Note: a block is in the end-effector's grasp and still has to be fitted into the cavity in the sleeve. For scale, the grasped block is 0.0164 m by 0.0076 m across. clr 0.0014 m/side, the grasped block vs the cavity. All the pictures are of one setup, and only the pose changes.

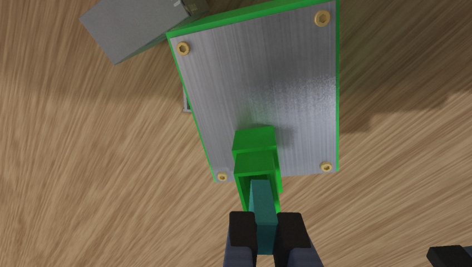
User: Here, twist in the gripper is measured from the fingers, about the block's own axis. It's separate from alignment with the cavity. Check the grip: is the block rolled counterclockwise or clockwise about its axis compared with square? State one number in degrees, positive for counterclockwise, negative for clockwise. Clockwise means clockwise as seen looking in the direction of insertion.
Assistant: 0
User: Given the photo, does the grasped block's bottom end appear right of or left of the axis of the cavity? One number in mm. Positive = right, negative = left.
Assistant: 0.2
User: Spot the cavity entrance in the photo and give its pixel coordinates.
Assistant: (258, 194)
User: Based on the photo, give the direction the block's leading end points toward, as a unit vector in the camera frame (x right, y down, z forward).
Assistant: [0.01, -0.45, 0.89]

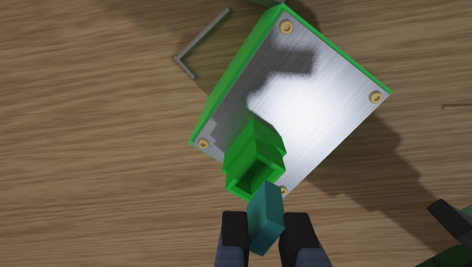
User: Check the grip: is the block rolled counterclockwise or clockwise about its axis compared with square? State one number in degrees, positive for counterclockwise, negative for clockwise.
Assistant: -25
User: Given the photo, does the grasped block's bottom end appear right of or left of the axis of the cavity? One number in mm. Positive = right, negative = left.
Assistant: 3.1
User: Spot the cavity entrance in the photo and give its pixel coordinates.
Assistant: (254, 180)
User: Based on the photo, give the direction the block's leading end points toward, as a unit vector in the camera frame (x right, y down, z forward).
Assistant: [0.10, -0.39, 0.91]

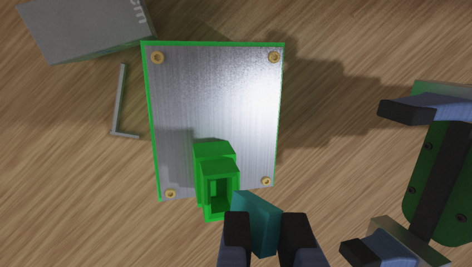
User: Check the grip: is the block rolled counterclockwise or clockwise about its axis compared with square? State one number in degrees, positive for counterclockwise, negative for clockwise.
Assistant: -9
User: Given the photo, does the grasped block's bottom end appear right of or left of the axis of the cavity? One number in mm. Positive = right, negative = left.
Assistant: 4.5
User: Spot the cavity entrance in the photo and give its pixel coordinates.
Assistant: (222, 197)
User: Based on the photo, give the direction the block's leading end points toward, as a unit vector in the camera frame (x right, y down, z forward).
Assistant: [-0.53, -0.12, 0.84]
